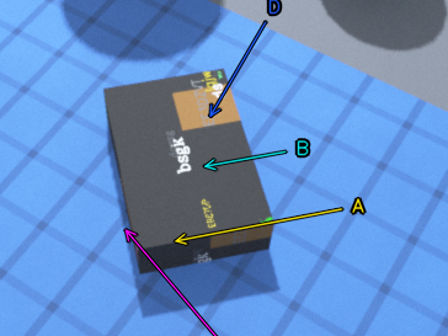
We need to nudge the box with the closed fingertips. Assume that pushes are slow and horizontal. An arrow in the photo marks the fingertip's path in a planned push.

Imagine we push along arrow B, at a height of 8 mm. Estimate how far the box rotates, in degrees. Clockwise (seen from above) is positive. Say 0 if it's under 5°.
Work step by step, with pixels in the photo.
The push goes from [285, 151] to [205, 166].
In the photo, it goes mostly left.
The center of mass is at [183, 166].
The push's line passes through the center of mass.
Pushing left, through the center of mass, slides it with almost no turn.
Answer: 0
